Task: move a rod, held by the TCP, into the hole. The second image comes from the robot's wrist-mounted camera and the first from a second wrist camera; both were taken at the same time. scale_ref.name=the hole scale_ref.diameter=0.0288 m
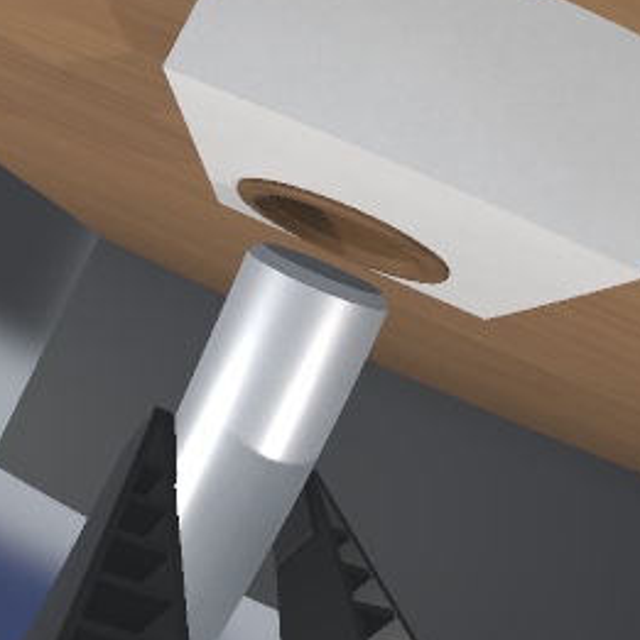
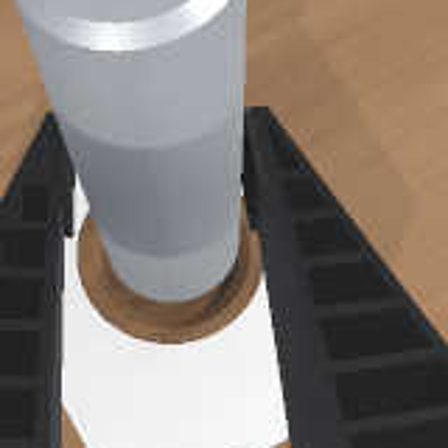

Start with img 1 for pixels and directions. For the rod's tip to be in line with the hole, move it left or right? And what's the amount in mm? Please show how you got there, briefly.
Tip at [323, 268], hole at [340, 237]
Gap along the axis ≈ 5.8 mm
Pushed straight in, it lands at [336, 237]
Its miss has a component of 3.0 px left
Scale that way ≈ 5.83 px/mm
Offset = 3.0 / 5.83 = 0.5 mm
So: right, 0.5 mm
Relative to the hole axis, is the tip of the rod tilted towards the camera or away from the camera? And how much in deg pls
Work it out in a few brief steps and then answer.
If it were straight, the rod would be seen about 82° from end-on
It's seen about 96° from end-on
Its tail end leans 96 - 82 = 14° away from the camera, so its tip points towards the camera
So: towards, 14 degrees
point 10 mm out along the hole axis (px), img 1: [316, 291]
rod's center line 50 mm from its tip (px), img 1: [209, 511]
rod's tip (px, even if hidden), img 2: [173, 243]
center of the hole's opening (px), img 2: [171, 253]
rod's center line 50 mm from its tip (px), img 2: [156, 138]
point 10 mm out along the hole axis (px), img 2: [175, 247]
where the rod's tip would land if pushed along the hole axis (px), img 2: [171, 247]
